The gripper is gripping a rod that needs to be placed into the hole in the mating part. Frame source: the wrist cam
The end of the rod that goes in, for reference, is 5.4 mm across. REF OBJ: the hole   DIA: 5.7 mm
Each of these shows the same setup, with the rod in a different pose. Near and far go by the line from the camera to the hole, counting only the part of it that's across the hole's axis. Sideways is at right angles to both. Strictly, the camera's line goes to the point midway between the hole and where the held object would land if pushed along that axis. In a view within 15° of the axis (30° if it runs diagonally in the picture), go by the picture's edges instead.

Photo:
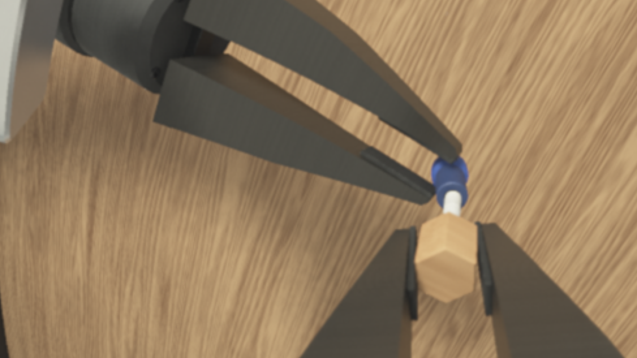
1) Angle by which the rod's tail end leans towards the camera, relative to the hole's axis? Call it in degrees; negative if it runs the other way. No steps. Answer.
0

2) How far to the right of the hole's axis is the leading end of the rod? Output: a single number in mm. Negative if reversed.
0

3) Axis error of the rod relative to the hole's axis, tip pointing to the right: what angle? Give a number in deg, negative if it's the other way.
+5

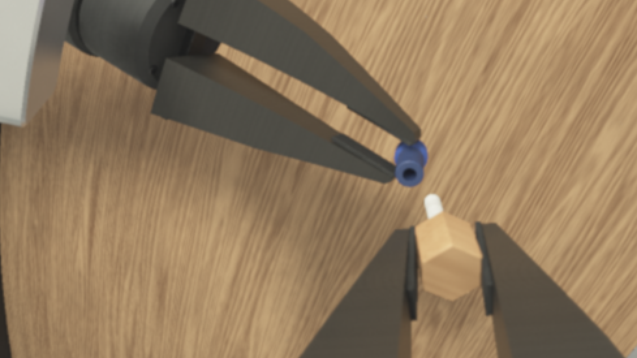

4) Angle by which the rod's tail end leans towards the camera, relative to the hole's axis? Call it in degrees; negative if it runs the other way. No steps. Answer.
+1

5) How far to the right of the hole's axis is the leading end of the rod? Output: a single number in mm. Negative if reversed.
+9

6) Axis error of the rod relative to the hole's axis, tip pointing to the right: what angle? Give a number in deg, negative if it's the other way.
-6

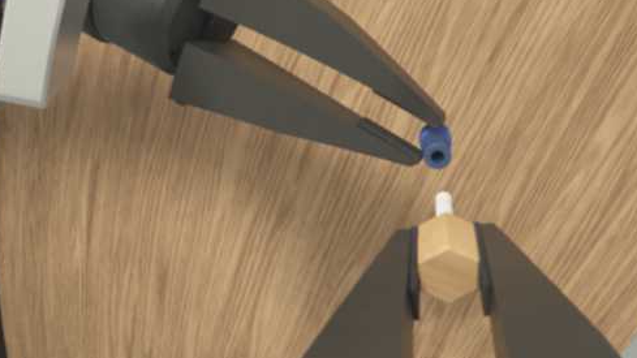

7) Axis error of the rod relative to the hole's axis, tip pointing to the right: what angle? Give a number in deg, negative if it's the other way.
+2

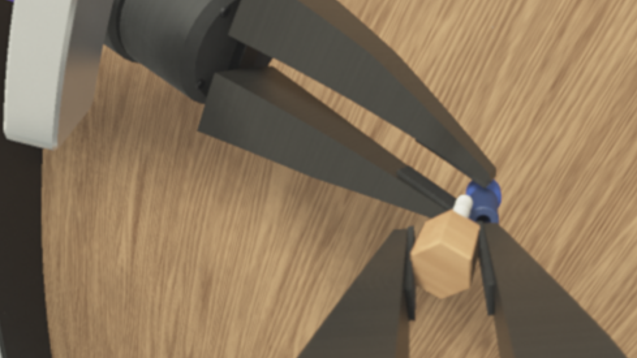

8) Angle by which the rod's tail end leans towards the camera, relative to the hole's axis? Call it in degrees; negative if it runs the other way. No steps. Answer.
+2

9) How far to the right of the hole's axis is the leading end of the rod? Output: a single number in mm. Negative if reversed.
-7

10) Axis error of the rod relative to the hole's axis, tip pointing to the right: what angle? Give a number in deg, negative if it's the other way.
+6

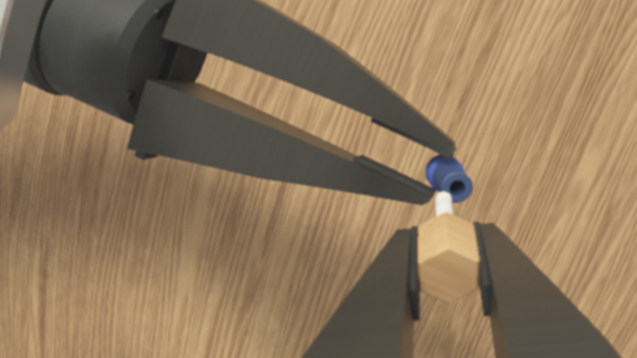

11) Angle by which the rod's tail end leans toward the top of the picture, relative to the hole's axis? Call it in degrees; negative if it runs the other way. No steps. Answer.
-9

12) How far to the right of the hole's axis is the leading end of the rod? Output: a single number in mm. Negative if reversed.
-5

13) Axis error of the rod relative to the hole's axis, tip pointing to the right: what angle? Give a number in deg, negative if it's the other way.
+9

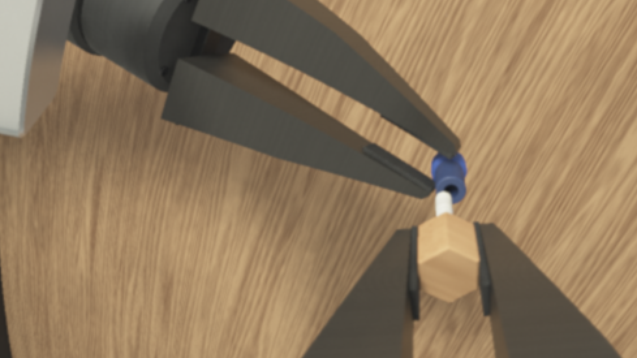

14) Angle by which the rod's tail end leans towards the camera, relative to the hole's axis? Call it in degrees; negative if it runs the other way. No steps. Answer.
0

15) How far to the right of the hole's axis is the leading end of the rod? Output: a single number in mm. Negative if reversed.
-3

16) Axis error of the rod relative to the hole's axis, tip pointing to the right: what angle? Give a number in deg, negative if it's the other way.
0

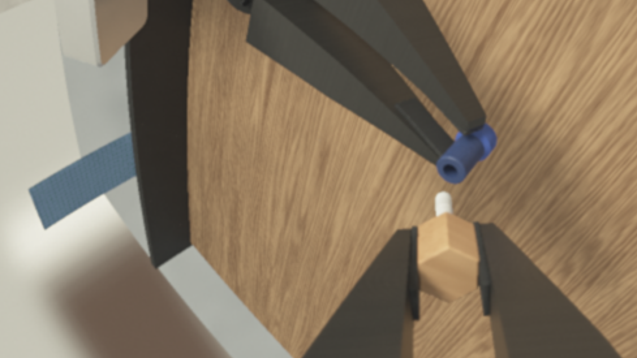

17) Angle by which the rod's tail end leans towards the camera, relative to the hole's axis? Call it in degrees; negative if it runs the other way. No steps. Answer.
+27

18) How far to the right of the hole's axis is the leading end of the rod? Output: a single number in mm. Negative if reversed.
+4

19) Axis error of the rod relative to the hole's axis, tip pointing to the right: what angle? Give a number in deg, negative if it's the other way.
-16

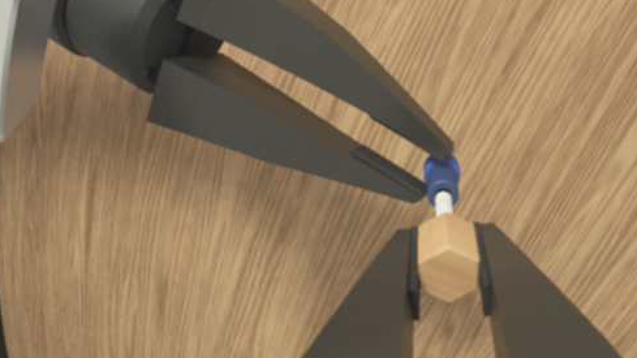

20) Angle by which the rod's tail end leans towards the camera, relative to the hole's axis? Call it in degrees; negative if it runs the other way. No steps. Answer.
0

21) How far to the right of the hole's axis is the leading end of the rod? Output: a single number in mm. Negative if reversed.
0

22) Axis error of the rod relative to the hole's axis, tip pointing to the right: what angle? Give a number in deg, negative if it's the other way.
0
